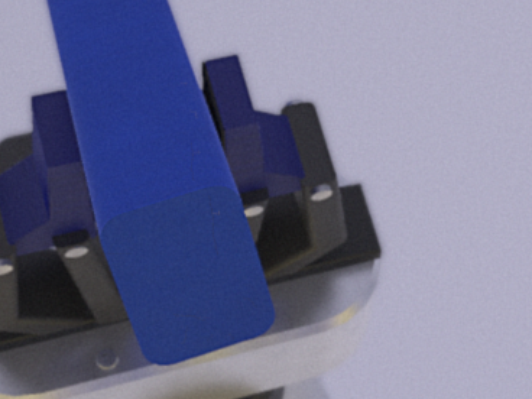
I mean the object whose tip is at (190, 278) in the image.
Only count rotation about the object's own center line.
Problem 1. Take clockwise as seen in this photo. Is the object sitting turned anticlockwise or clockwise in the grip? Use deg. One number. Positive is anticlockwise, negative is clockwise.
6
